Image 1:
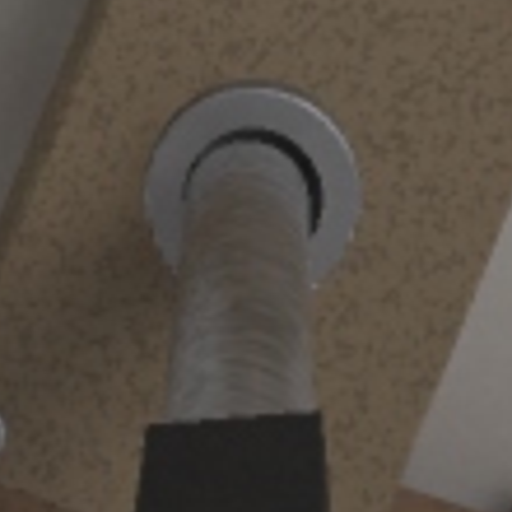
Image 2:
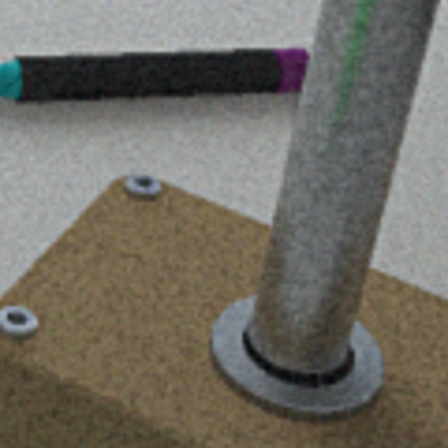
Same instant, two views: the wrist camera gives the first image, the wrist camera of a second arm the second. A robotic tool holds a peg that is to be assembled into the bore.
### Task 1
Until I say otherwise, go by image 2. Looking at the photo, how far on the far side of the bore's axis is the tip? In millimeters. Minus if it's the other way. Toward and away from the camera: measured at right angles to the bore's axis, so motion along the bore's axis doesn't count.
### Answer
-0.7

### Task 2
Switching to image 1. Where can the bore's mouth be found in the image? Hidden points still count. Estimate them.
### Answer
(252, 199)

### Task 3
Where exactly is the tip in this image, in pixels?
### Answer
(247, 204)

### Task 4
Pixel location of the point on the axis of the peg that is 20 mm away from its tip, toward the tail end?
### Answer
(242, 316)

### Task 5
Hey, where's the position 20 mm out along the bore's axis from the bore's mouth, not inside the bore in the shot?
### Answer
(249, 308)

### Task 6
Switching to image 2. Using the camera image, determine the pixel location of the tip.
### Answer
(297, 339)

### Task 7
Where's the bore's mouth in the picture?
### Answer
(298, 348)

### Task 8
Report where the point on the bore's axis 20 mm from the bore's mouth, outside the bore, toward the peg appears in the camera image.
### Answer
(326, 235)

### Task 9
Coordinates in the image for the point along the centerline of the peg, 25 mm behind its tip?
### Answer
(332, 195)

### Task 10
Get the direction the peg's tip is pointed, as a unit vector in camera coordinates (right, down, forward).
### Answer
[-0.09, 0.87, 0.49]

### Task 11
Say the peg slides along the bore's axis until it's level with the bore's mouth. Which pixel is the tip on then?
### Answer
(294, 350)

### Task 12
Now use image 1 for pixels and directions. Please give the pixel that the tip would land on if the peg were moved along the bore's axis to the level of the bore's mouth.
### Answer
(247, 194)
